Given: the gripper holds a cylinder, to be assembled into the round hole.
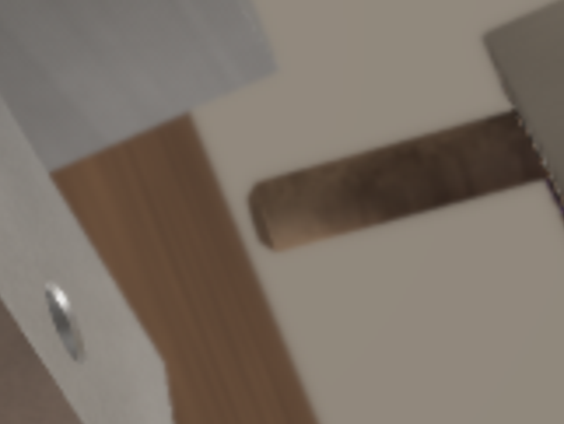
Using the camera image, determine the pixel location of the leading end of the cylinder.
x=252, y=220
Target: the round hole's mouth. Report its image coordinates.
x=65, y=322
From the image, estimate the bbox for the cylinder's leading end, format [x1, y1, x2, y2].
[246, 197, 259, 243]
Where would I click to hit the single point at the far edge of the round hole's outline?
x=74, y=318
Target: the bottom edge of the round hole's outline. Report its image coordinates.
x=80, y=358
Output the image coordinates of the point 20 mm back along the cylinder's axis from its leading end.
x=488, y=155
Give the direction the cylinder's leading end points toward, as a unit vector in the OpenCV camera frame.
[-0.94, 0.29, 0.17]
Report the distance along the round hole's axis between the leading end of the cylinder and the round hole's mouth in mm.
17.7 mm
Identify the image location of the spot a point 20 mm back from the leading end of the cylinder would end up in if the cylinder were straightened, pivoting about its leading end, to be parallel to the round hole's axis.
x=477, y=126
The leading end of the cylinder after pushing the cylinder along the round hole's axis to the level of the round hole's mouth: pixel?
x=65, y=299
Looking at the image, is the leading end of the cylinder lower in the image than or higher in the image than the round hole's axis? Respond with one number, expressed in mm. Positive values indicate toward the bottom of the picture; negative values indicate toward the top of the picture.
-1.8
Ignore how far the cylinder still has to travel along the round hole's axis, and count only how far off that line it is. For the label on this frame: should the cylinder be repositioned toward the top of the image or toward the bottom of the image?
Bottom
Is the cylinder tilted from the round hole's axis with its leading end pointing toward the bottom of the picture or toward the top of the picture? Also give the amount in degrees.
up, 7 degrees
